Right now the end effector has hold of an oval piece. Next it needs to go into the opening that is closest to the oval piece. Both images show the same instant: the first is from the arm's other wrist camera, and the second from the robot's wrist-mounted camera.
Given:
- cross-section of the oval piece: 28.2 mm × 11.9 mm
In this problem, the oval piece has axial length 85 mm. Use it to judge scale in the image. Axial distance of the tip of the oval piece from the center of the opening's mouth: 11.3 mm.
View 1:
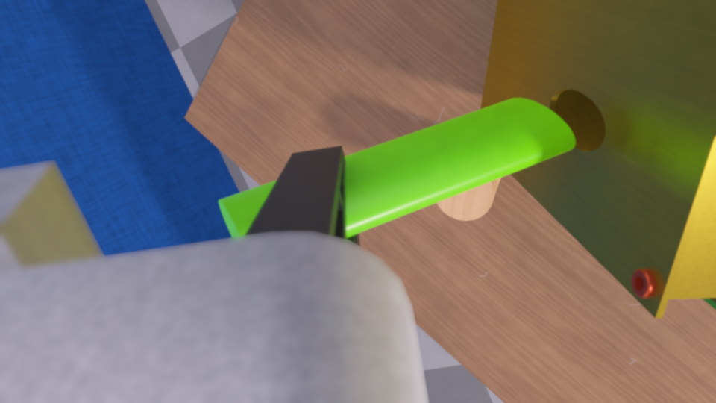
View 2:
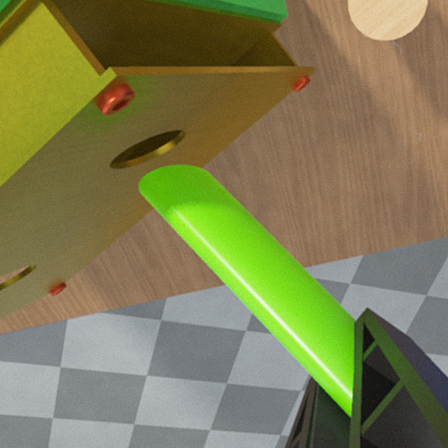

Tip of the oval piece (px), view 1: [538, 123]
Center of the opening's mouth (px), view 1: [575, 119]
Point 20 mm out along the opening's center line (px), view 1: [505, 117]
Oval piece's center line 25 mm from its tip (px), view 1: [458, 152]
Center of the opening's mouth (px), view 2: [150, 149]
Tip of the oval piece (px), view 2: [178, 184]
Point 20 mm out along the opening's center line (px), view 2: [201, 214]
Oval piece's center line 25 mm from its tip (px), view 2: [246, 254]
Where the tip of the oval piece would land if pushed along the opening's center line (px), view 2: [149, 147]
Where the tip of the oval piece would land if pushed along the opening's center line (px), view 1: [577, 124]
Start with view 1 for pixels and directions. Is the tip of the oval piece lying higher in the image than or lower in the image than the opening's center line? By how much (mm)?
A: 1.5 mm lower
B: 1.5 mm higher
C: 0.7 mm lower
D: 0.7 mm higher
A
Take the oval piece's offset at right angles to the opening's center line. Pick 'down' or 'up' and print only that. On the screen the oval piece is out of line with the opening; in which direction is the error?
down
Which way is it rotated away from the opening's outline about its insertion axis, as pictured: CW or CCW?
CW
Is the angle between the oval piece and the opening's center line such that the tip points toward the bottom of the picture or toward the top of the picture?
Up
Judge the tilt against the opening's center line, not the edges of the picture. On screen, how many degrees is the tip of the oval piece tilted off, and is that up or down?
18°, up
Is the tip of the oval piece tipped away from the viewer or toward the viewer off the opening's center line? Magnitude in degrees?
11 degrees away
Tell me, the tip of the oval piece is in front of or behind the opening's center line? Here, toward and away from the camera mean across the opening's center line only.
In front
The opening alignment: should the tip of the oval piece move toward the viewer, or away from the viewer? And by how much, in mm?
1.4 mm away
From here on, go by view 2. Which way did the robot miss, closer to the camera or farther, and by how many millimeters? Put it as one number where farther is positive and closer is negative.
-2.0 mm
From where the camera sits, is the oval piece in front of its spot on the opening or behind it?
in front
